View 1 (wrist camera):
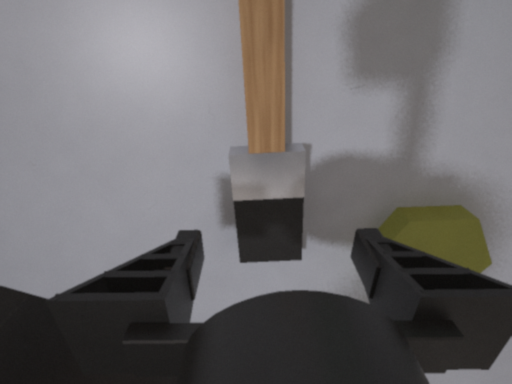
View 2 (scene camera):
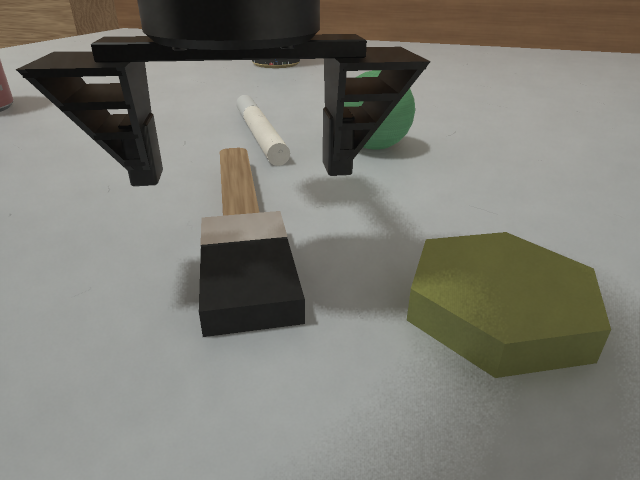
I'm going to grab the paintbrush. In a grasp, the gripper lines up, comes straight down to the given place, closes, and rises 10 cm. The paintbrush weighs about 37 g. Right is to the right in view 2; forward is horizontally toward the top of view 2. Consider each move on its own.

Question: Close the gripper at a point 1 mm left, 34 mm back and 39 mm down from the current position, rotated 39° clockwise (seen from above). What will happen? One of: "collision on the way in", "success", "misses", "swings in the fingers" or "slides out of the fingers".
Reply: slides out of the fingers

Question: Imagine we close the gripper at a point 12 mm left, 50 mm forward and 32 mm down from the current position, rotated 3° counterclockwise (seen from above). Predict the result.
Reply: The fingers miss it, and close on air.

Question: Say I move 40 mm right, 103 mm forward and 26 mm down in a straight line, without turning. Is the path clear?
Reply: Yes.

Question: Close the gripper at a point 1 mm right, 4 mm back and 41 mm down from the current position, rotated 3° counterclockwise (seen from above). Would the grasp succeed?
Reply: Yes.

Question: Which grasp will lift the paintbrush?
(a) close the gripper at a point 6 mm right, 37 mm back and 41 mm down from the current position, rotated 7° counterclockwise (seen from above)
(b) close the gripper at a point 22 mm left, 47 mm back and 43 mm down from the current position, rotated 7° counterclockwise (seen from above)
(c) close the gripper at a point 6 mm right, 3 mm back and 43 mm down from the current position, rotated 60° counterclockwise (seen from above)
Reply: (a)

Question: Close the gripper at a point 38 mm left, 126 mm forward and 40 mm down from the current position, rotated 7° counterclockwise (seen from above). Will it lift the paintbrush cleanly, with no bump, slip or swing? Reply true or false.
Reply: false

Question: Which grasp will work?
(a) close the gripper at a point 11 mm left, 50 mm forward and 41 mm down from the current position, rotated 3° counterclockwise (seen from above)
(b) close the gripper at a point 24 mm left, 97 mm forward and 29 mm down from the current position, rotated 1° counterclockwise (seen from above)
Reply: (a)

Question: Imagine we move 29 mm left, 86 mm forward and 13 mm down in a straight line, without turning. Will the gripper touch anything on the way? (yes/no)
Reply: no
